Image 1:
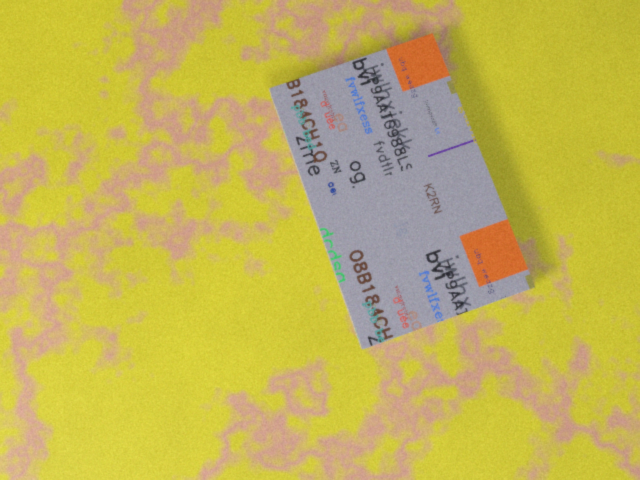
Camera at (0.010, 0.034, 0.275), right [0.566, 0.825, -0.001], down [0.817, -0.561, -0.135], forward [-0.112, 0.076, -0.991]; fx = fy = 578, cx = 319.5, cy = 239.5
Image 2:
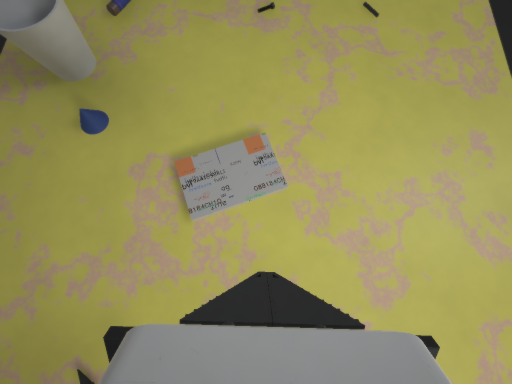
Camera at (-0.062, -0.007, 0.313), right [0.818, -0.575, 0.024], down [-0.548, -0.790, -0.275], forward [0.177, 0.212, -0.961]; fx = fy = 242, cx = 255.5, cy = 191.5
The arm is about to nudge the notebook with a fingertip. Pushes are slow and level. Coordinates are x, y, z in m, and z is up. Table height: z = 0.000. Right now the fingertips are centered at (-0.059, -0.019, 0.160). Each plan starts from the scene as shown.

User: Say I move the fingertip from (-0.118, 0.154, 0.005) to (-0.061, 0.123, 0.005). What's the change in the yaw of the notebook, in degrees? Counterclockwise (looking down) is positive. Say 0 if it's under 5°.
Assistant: 0

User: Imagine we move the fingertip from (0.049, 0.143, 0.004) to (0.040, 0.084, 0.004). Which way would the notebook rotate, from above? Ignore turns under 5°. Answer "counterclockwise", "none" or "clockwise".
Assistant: clockwise

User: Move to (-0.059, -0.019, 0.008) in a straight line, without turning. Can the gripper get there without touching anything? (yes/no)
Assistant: yes
